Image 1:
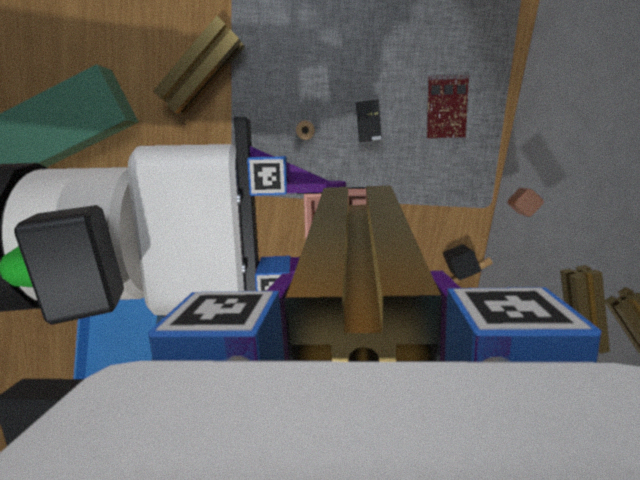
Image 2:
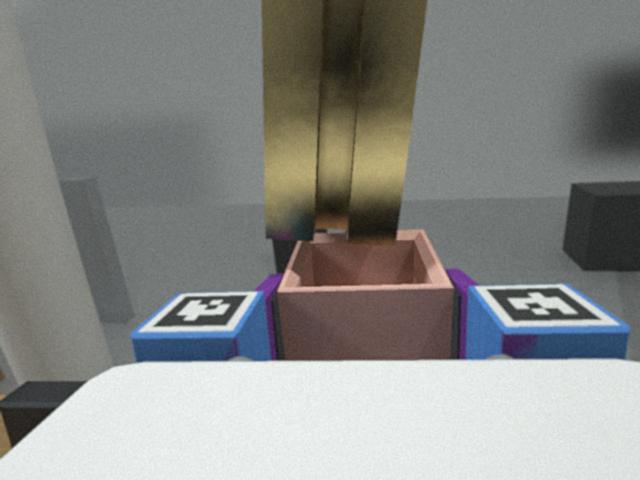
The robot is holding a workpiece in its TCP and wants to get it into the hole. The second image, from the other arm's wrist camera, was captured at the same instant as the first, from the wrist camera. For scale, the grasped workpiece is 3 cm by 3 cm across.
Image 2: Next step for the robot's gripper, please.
Tilt the workpiece's tail end 7° to the left and 3° away from the viewer, pivoting on its tip. Shift the workpiece 7.3 mm to the right and 7.0 mm toward the viewer. Then slide it straight in.
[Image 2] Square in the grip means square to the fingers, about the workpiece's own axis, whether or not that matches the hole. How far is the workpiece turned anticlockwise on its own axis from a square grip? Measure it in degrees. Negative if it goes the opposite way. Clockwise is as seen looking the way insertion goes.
0
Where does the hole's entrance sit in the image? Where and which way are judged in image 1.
[343, 231]
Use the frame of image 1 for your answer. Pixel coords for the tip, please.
[357, 218]
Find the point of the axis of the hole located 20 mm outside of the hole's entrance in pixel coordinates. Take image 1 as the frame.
[344, 241]
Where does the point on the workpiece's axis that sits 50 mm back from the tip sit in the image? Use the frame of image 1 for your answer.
[359, 262]
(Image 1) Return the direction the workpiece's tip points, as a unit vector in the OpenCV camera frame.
[0.07, -0.34, 0.94]
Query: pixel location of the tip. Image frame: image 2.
[332, 220]
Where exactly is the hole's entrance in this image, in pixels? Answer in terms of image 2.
[362, 254]
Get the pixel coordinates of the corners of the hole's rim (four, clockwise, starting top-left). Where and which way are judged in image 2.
[310, 237], [414, 233], [434, 279], [294, 283]
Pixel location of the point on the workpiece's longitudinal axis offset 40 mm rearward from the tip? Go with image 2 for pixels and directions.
[341, 53]
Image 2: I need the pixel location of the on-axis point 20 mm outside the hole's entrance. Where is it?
[359, 176]
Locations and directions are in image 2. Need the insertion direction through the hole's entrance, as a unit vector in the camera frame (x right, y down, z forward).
[0.07, 0.94, 0.33]
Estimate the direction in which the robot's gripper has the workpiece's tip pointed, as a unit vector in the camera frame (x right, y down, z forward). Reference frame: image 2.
[-0.05, 0.92, 0.39]
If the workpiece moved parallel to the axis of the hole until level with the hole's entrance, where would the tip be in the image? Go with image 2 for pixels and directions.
[334, 246]
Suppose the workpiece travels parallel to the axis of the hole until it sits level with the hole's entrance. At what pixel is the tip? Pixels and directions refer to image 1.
[356, 216]
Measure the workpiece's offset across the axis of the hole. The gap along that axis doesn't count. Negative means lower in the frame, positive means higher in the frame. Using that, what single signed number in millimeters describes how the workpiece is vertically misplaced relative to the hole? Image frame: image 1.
+7.7 mm
